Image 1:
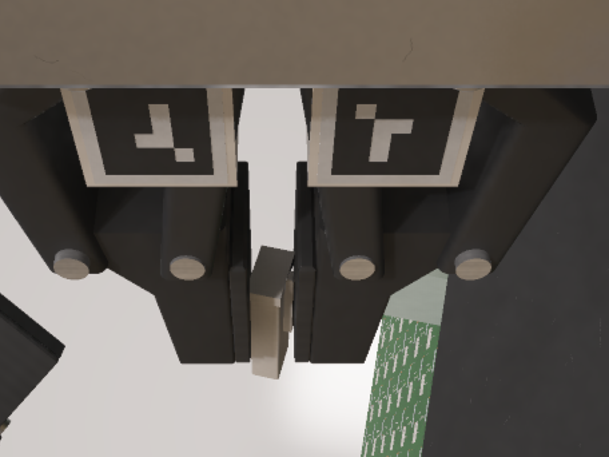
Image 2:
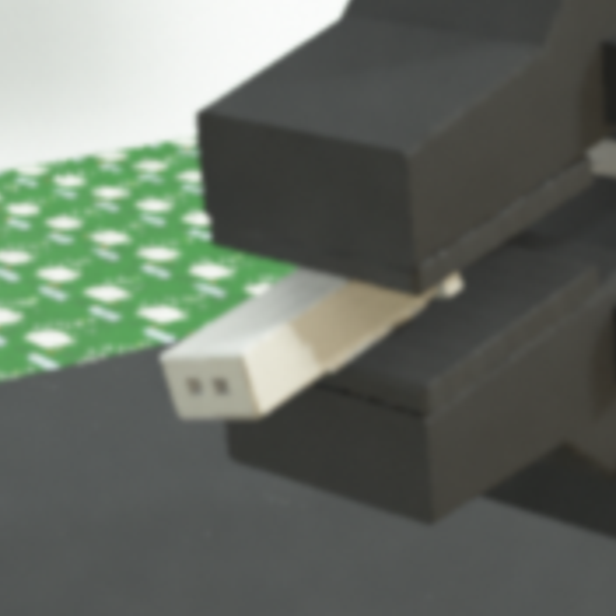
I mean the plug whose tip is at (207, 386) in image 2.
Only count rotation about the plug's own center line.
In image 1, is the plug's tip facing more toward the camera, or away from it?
Away
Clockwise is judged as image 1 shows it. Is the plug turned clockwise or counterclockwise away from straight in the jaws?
Clockwise
